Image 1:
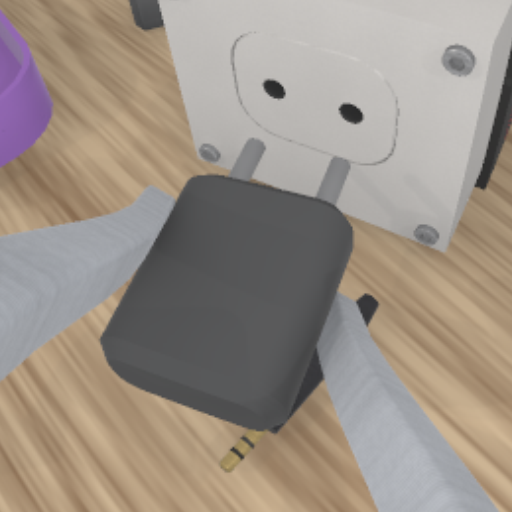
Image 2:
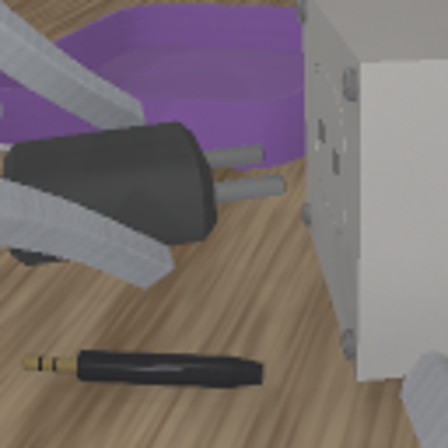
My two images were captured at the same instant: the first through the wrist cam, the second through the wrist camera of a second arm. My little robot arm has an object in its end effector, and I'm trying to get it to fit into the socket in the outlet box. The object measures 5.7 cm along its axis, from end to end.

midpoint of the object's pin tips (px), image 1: (298, 152)
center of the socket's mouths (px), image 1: (311, 100)
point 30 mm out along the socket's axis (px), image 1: (243, 196)
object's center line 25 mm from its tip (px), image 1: (254, 246)
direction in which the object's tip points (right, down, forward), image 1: [0.37, -0.80, 0.47]
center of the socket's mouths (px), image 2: (328, 146)
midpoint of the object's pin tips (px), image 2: (272, 168)
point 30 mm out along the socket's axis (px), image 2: (191, 155)
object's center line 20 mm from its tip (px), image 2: (181, 179)
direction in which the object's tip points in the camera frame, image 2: [0.98, -0.14, 0.14]
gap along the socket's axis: 13 mm
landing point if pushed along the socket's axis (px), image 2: (330, 164)
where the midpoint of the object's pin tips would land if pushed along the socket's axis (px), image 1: (324, 114)

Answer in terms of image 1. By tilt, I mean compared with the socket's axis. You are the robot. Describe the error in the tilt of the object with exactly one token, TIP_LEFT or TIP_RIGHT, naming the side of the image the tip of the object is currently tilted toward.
TIP_LEFT

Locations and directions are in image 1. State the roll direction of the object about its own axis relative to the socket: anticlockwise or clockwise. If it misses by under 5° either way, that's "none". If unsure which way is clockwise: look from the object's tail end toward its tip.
none

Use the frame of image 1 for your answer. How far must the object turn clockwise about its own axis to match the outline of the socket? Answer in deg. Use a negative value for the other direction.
1

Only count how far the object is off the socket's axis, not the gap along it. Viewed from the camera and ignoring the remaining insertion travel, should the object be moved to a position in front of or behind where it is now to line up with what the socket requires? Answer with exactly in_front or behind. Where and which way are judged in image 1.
in_front

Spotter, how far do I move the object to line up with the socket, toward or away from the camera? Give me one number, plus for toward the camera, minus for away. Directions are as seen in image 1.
+1 mm

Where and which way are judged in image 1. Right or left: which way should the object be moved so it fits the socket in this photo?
left

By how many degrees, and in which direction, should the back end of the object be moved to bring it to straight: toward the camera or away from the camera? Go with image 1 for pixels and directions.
3°, away from the camera

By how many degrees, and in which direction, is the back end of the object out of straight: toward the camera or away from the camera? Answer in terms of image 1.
3°, toward the camera

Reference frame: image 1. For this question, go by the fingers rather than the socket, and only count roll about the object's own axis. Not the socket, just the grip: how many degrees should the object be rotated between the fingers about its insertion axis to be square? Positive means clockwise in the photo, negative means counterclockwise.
29°
